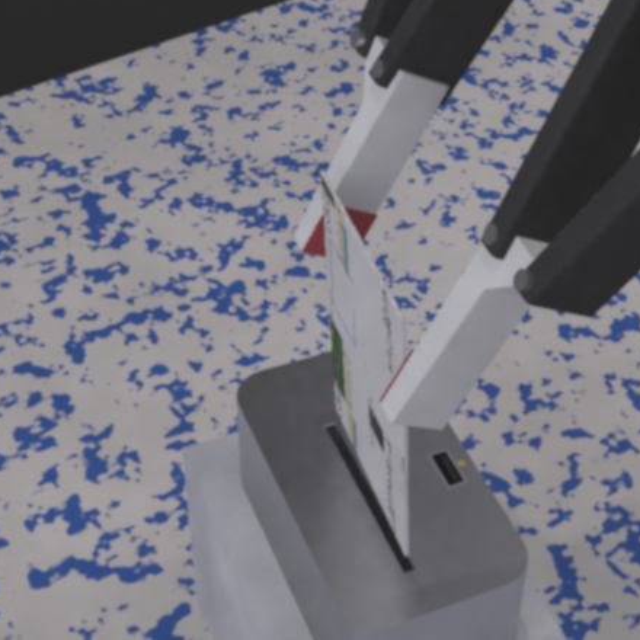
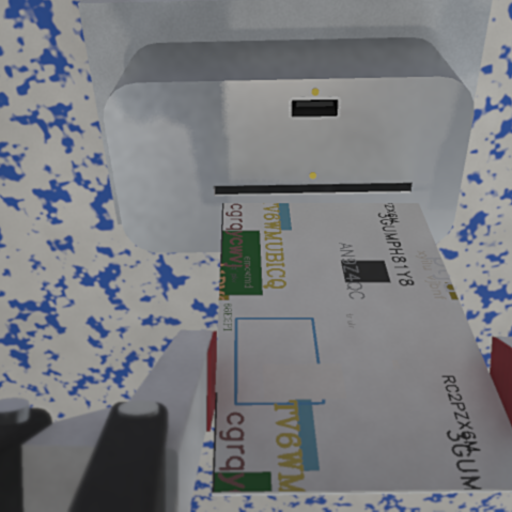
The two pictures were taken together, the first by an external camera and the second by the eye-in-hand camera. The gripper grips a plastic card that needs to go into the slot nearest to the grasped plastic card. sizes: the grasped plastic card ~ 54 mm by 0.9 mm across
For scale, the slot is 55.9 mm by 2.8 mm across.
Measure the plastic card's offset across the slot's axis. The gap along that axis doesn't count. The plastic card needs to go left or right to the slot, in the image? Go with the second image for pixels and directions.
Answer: Left
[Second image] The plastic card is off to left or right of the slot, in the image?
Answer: Right
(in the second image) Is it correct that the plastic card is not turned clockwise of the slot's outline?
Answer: No
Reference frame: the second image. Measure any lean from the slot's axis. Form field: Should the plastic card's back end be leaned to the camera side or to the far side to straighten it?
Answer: The back end should be leaned 4° to the camera side.
